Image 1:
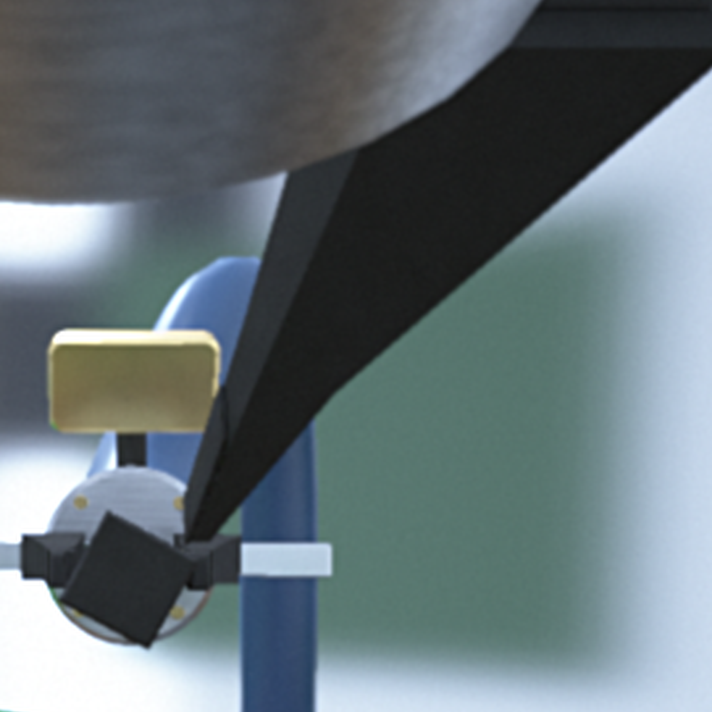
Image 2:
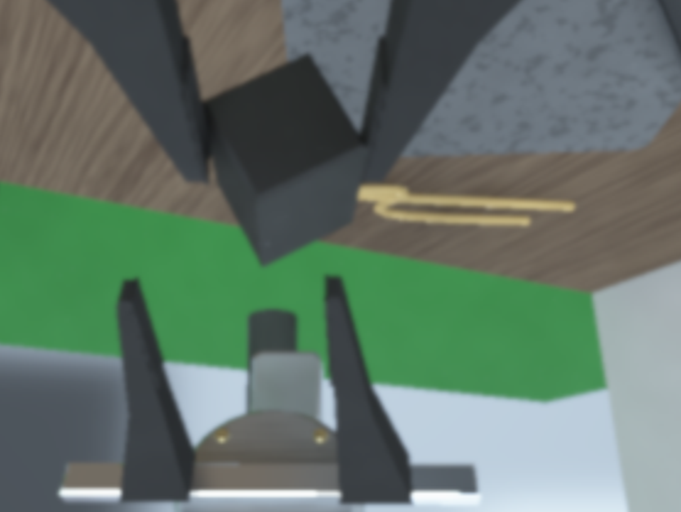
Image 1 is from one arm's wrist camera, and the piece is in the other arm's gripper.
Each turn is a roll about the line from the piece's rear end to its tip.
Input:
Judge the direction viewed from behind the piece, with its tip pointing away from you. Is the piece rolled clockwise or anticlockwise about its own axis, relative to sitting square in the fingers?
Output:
Anticlockwise
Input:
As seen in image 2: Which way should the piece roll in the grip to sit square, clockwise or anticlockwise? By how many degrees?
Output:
28° clockwise
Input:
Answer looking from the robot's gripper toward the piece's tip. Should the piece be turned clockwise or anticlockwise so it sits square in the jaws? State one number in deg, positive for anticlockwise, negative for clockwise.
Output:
-28
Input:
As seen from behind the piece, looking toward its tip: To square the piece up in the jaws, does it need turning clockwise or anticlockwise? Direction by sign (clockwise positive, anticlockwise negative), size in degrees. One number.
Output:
+28
